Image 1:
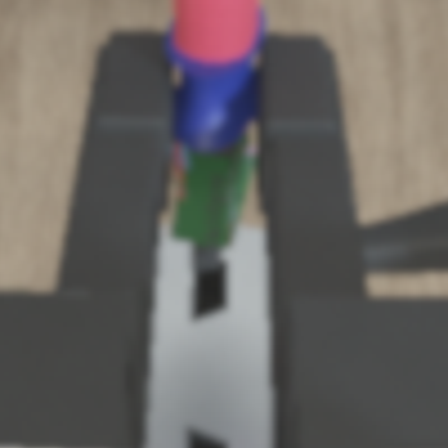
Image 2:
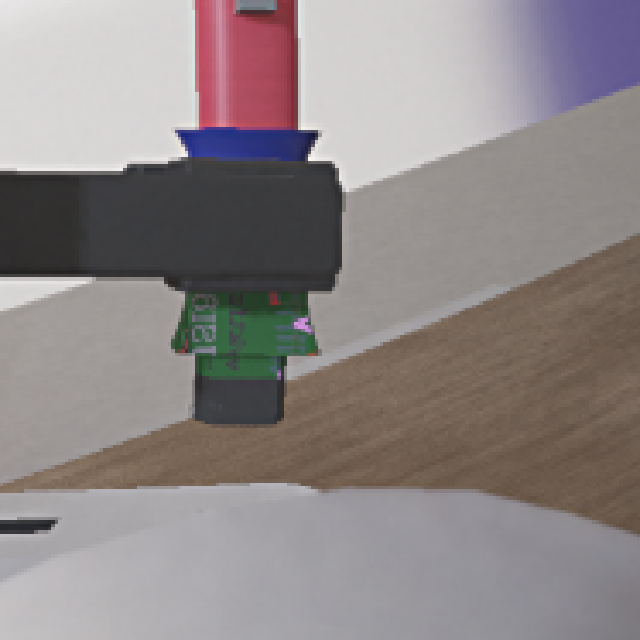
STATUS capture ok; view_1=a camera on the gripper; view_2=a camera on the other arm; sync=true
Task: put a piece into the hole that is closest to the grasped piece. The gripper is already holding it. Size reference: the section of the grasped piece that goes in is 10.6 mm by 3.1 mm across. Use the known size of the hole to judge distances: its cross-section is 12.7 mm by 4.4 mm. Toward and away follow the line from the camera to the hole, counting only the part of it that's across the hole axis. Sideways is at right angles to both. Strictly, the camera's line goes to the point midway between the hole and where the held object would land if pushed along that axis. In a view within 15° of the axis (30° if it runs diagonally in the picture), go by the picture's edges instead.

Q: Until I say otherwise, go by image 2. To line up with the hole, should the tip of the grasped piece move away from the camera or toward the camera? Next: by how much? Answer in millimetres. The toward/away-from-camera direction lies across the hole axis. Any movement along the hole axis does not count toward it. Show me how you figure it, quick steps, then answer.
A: Image 2: tip at (240, 422), hole at (260, 515)
Image 1: tip at (212, 245), hole at (210, 284)
Let g be the gap along the axis, d the offset away from image 2's camera, and s the offset to the right in image 2
s ≈ -3.1 mm
In image 2 it looks 10.1 mm out along the axis: 0.96 g + 0.29 d = 10.1
In image 1 it looks 0.2 mm across the axis (right is positive): -0.92 d + 0.38 s = 0.2
Solving: g = 11.0 mm, d = -1.5 mm
Answer: Away, 1.5 mm

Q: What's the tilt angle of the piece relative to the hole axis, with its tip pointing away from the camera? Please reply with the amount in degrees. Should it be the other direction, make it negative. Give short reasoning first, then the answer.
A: If it were straight, the piece would be seen about 78° from end-on
It's seen about 78° from end-on
Its rear end leans 78 - 78 = 0°
Answer: 0

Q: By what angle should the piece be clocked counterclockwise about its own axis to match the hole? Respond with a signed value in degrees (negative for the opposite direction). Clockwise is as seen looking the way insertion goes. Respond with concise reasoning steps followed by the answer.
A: Across its tip, its midline runs from (197, 422) to (282, 423)
Matched to the hole, that would run from (199, 424) to (279, 421)
So it's rolled about 11° clockwise
Answer: 11

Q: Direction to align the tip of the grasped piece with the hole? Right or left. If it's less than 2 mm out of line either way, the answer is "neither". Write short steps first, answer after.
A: Tip at (240, 422), hole at (260, 515)
Gap along the axis ≈ 11.0 mm
Pushed straight in, it lands at (233, 517)
Its miss has a component of 26.6 px left
Scale that way ≈ 8.63 px/mm
Offset = 26.6 / 8.63 = 3.1 mm
Answer: Right

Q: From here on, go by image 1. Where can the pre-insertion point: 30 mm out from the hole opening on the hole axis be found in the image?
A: (213, 108)

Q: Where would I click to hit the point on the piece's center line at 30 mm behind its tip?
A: (216, 45)

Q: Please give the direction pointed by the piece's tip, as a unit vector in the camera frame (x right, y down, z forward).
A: [-0.02, 0.80, 0.60]

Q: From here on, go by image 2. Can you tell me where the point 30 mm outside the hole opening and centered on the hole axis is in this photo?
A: (274, 251)

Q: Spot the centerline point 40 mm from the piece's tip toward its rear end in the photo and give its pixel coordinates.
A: (247, 58)

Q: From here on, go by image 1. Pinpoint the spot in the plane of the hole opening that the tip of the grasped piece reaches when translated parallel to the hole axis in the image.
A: (211, 303)
